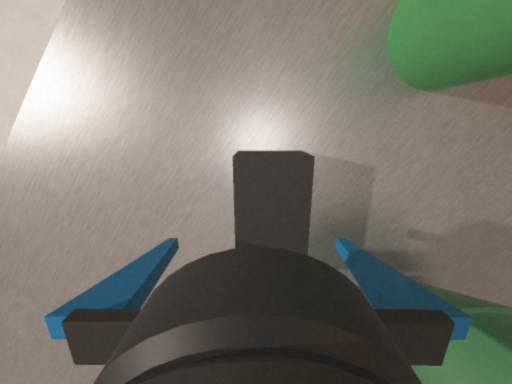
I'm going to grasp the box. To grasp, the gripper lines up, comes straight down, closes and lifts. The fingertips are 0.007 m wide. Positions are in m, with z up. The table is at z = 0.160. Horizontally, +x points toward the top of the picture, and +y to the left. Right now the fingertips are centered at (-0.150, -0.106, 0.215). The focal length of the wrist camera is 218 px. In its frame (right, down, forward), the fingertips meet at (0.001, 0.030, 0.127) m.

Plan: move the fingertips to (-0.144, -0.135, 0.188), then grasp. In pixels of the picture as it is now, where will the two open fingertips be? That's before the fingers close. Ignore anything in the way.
(232, 216) and (365, 216)

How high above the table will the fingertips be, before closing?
0.028 m

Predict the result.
It's held firmly, and lifts cleanly.

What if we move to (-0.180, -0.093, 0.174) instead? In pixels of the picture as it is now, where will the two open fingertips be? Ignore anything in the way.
(183, 251) and (298, 251)

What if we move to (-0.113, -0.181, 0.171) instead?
(297, 168) and (423, 167)
